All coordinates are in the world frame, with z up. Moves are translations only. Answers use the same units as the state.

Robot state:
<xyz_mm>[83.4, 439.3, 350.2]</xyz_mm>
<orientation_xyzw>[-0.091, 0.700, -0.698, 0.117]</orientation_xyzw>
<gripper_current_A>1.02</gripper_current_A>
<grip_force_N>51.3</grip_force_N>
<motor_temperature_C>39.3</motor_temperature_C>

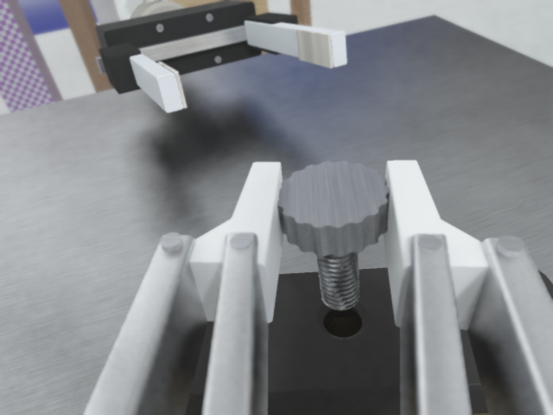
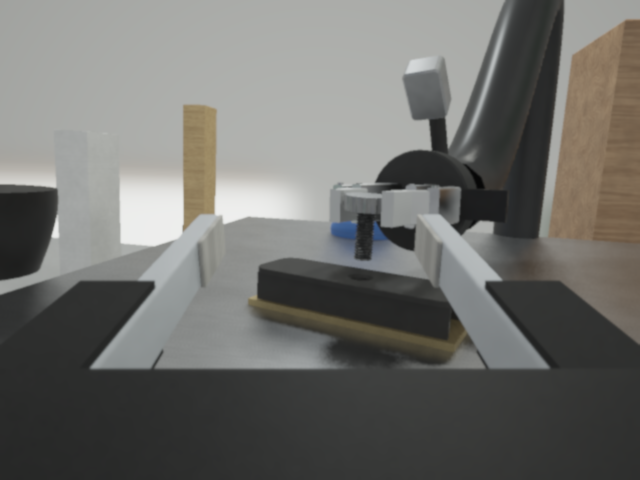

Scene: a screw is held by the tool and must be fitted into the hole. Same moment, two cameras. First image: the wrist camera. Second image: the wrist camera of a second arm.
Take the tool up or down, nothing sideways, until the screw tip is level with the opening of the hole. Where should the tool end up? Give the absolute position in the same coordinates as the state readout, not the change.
[83.4, 439.3, 338.4]
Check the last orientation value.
[-0.091, 0.700, -0.698, 0.117]
